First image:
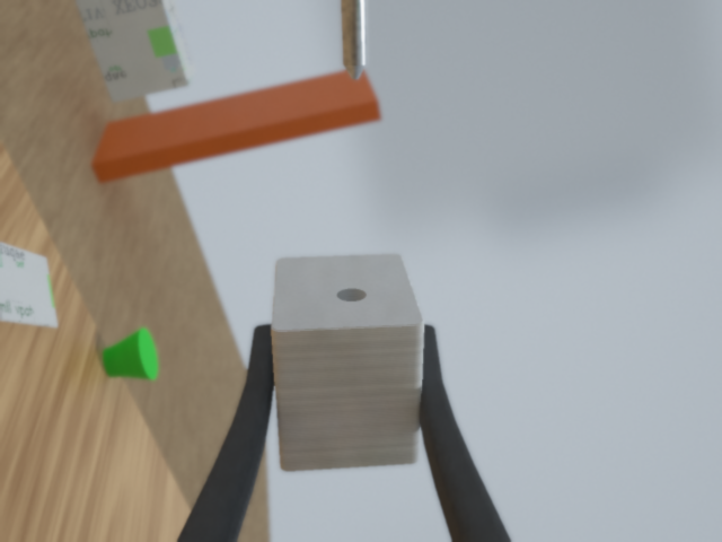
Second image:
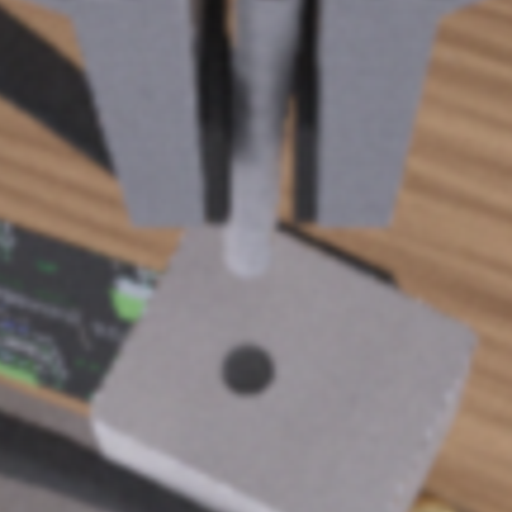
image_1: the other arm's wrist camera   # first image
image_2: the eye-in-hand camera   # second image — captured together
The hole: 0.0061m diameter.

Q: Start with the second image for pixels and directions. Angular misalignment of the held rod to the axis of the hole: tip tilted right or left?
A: Left
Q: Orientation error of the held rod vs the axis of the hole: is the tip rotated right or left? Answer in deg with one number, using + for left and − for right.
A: 2
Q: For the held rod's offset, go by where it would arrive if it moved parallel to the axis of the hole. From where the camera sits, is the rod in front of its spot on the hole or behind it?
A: in front
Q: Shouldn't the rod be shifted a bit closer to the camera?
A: No
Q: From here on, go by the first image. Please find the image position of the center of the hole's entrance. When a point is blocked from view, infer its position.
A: (351, 294)
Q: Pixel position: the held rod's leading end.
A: (355, 79)
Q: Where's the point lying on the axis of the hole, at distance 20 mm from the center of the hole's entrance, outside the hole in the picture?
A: (350, 202)
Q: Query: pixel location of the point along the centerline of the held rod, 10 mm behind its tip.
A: (353, 21)
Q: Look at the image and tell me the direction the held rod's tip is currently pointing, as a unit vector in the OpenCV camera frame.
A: [0.02, 0.93, 0.37]
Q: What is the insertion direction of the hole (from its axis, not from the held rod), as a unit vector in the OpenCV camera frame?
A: [0.00, 0.92, 0.40]
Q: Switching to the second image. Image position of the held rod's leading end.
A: (247, 262)
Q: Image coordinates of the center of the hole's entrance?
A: (247, 370)
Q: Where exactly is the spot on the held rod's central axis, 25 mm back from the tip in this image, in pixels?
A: (255, 167)
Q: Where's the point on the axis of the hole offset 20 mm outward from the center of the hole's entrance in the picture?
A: (244, 317)
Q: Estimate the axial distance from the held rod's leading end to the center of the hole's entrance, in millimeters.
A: 43.1
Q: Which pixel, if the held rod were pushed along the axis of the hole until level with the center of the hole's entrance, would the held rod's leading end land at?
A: (254, 384)
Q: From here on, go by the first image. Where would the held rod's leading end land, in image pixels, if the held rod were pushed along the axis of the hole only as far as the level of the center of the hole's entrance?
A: (356, 291)
